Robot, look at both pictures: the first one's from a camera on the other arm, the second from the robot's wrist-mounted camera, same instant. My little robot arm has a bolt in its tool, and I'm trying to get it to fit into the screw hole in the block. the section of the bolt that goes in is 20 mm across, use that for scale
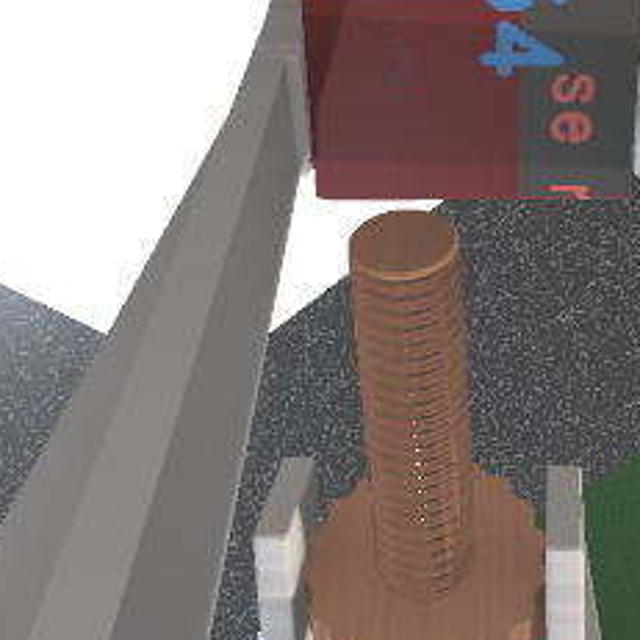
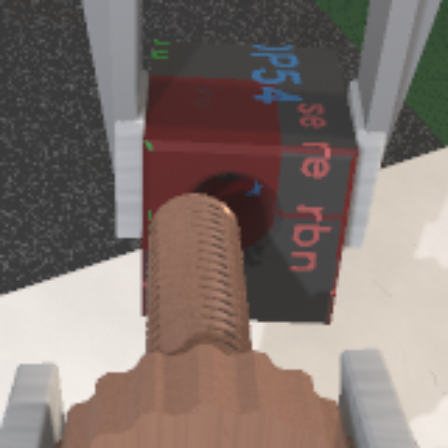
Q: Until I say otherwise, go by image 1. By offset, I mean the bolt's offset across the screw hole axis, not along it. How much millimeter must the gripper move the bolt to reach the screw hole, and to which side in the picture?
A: 9 mm to the right
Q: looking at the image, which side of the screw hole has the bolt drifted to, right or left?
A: left
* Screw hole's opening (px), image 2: [229, 217]
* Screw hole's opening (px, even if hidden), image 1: [451, 141]
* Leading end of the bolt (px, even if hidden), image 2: [193, 231]
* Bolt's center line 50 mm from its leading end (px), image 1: [419, 462]
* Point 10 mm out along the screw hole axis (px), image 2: [230, 241]
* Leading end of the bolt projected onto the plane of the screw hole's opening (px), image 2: [194, 194]
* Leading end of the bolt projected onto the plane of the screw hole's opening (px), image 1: [400, 161]
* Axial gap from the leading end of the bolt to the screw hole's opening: 16 mm
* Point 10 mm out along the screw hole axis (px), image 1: [452, 189]
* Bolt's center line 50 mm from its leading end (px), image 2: [199, 373]
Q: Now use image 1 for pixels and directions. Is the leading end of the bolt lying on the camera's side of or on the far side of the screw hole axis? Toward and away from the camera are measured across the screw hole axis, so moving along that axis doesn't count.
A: Camera's side
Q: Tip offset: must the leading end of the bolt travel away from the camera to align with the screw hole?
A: Yes
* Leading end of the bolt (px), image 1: [402, 239]
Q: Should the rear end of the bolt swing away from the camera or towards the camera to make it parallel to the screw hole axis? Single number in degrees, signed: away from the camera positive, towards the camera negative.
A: 3
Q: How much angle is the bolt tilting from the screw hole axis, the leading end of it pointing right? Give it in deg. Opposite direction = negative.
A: -2
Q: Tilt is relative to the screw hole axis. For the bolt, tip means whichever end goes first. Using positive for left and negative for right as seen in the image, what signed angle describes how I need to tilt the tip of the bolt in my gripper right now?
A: -2°
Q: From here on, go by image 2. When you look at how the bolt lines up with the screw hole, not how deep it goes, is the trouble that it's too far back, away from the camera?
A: No
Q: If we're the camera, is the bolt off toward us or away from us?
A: toward us
